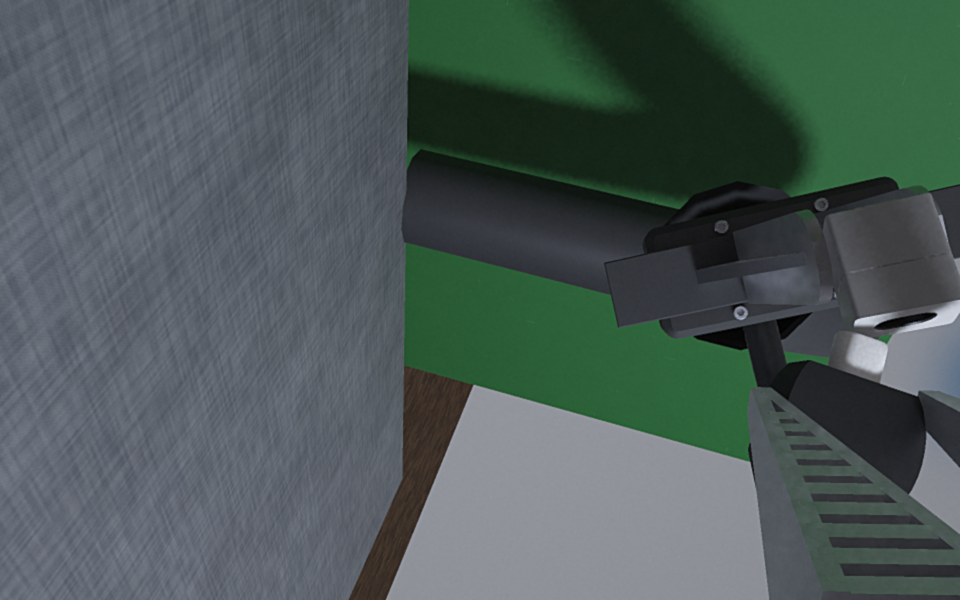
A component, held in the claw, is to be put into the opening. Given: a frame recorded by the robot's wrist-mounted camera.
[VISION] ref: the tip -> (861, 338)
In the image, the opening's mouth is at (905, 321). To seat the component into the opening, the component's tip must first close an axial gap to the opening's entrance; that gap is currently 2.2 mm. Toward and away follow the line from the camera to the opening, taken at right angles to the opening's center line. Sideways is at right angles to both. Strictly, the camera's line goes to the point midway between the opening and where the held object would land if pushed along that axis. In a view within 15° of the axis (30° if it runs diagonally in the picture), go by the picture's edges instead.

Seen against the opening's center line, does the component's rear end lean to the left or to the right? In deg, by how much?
left, 26°
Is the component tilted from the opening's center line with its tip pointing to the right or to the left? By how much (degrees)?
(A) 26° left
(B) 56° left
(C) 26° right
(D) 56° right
C
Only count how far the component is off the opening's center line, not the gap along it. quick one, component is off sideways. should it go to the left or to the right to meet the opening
to the right
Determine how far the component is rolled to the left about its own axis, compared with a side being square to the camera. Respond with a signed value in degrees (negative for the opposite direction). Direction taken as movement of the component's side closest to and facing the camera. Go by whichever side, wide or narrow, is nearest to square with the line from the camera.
-30
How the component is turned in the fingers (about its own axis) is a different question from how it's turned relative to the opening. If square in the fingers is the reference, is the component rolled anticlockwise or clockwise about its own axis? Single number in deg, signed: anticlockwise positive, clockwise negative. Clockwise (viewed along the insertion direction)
-6
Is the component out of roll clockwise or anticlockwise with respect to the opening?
clockwise
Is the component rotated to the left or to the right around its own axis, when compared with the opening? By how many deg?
right, 27°
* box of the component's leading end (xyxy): [836, 331, 887, 346]
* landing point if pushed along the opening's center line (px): (858, 329)
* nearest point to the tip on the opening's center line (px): (908, 331)
